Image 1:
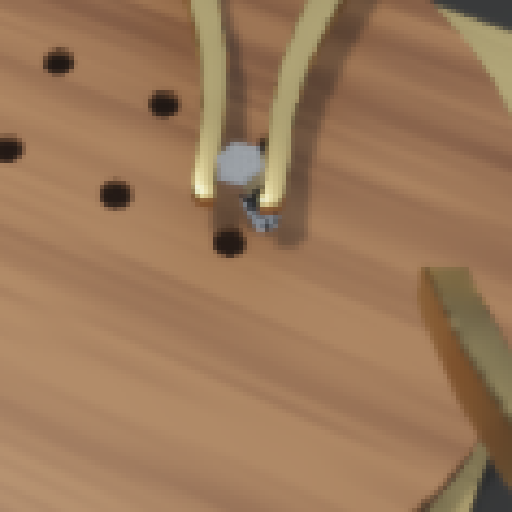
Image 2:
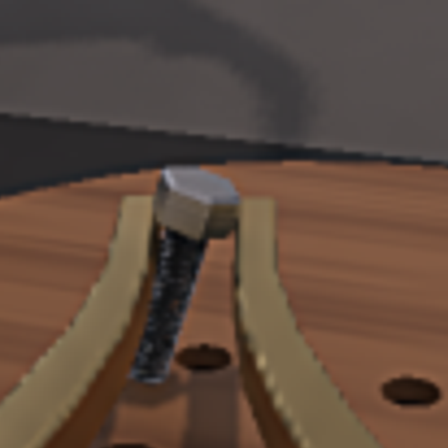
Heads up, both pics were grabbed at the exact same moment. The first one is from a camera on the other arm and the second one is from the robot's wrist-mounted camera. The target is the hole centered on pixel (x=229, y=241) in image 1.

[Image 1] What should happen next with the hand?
Tilt the held bolt's back end 16° to the right, pivoting on its tip. Shift the held bolt 0.0061 m to the left and 0.0050 m toward the viewer. Then slide it straight in.

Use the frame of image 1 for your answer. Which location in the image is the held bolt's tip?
(266, 219)

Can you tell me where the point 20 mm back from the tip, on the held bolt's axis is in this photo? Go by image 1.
(240, 166)

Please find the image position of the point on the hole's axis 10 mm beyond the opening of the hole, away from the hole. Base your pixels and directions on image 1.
(231, 217)

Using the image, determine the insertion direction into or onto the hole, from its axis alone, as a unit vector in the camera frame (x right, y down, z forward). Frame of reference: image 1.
[0.03, 0.55, 0.83]

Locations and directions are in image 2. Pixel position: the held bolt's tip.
(143, 372)

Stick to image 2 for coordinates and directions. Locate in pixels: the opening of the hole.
(203, 358)

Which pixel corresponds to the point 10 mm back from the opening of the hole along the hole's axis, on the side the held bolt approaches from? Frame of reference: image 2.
(204, 270)

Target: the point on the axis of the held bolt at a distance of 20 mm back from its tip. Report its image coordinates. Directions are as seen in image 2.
(198, 198)

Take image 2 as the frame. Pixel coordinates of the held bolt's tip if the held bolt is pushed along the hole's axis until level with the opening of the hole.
(143, 379)

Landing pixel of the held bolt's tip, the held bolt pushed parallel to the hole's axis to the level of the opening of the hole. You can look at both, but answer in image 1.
(265, 221)

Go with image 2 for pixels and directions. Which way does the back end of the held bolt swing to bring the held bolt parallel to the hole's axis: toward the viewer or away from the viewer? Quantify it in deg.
away, 1°

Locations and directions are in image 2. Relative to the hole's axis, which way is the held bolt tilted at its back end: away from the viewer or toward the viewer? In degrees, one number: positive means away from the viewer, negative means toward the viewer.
-1
